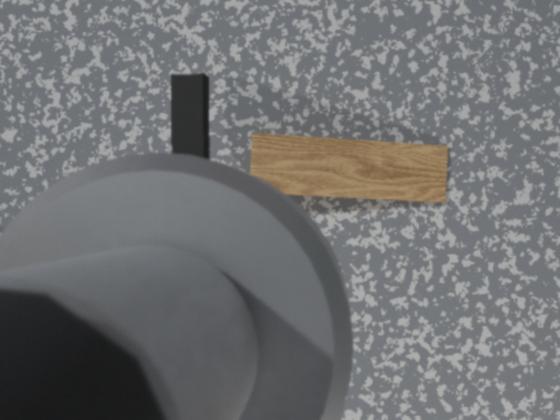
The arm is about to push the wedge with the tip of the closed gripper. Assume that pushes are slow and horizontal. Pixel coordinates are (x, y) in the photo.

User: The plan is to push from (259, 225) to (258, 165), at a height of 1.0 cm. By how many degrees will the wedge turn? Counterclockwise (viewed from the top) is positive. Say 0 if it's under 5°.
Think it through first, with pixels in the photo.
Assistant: In the photo, it goes mostly up.
The center of mass is at (325, 167).
The push's line passes left of the center of mass.
Pushing up, left of the center of mass, turns it clockwise.
Answer: -21
